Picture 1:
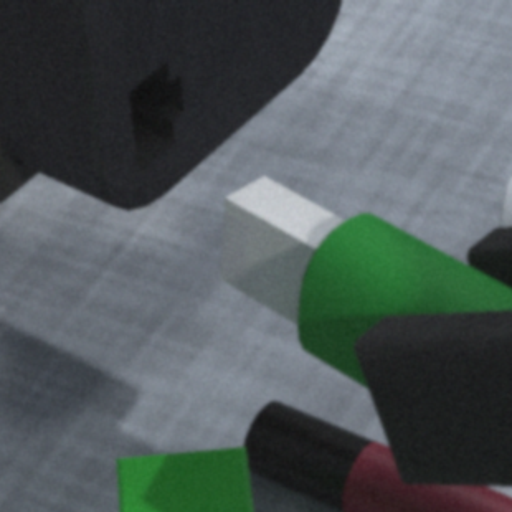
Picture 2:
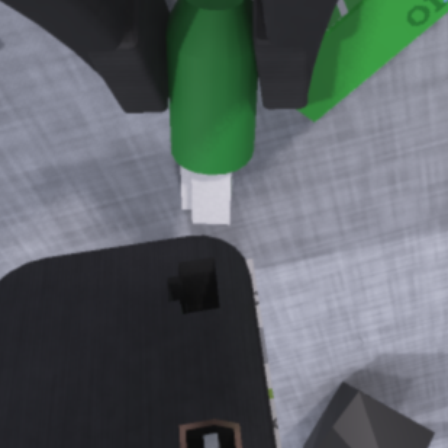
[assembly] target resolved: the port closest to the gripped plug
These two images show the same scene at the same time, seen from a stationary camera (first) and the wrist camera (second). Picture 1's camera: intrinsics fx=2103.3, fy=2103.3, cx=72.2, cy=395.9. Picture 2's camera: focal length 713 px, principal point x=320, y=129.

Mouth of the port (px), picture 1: x=152, y=118
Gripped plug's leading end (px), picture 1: x=240, y=227
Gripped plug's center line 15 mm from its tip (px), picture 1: x=337, y=282
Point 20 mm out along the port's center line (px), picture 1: x=287, y=175
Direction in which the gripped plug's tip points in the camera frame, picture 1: [-0.69, -0.46, 0.56]
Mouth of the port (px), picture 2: x=198, y=284
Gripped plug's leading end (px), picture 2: x=213, y=201
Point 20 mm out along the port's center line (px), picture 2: x=184, y=216
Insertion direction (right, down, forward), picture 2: [0.01, 0.75, 0.67]
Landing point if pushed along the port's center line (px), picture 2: x=222, y=257
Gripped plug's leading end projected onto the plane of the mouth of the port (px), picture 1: x=129, y=178
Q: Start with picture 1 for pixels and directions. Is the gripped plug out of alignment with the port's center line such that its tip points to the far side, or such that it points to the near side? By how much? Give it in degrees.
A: 4° to the far side
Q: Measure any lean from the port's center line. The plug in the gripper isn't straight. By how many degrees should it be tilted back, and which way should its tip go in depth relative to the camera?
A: 4°, tip toward the camera
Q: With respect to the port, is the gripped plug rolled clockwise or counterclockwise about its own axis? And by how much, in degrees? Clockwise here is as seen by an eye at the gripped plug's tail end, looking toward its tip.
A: 8° clockwise
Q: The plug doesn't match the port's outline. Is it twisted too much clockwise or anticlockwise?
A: clockwise
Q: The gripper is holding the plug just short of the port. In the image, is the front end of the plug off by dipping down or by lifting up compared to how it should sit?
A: up
